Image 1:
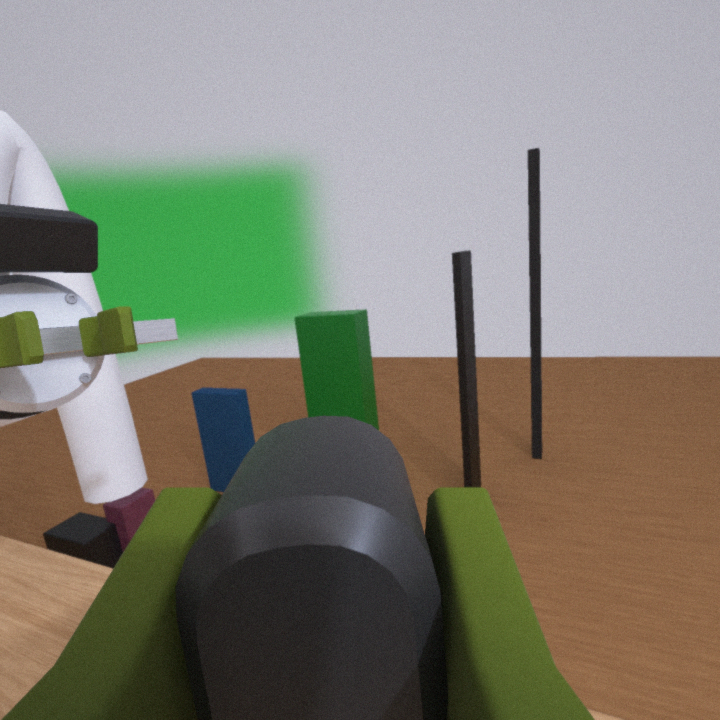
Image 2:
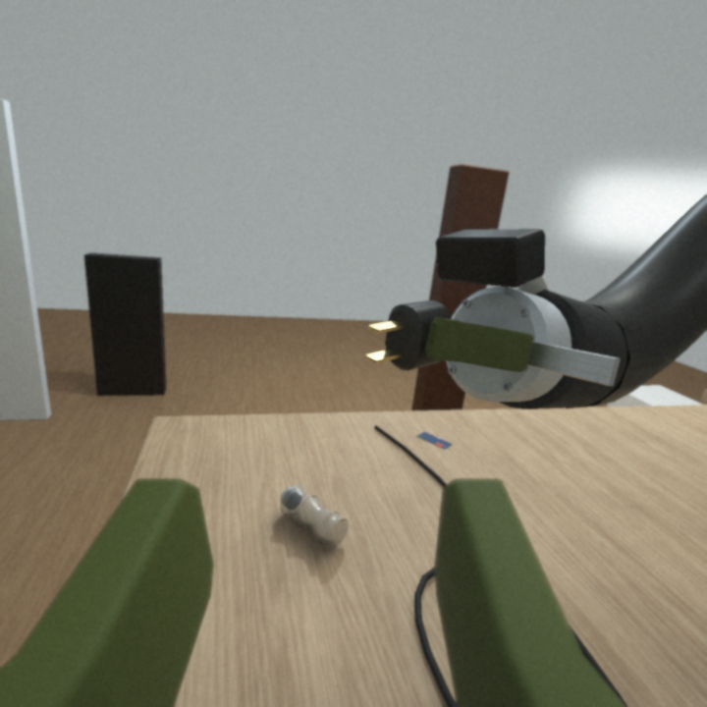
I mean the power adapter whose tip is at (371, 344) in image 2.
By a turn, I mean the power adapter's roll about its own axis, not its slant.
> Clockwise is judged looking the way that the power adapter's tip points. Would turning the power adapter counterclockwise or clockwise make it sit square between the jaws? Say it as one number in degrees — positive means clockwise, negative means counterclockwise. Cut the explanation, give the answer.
6
